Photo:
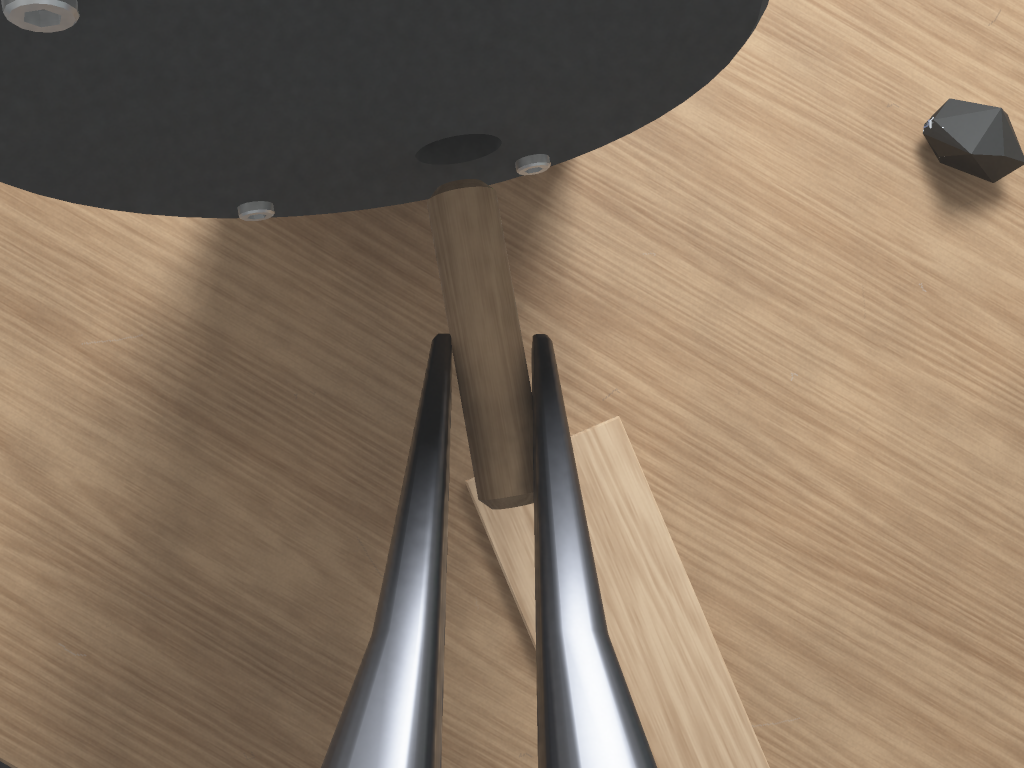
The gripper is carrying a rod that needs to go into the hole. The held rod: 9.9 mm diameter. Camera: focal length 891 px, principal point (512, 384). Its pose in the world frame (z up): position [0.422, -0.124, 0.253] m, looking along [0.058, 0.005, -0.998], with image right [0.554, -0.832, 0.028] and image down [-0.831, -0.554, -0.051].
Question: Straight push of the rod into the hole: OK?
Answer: Yes. It's lined up and straight, so push it straight in.
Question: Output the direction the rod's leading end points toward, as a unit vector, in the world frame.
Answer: [0.72, 0.69, 0.00]
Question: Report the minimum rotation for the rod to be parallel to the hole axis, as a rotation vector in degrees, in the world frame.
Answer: [0, 0, 0]
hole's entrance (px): (458, 149)
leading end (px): (459, 186)
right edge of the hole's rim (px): (501, 142)
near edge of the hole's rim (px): (456, 135)
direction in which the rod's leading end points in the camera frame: [-0.17, -0.98, 0.05]
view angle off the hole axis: 72 deg
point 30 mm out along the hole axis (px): (495, 358)
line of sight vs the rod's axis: 75 deg
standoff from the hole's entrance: 5.2 mm
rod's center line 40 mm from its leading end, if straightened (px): (509, 467)
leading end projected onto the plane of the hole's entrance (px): (453, 150)
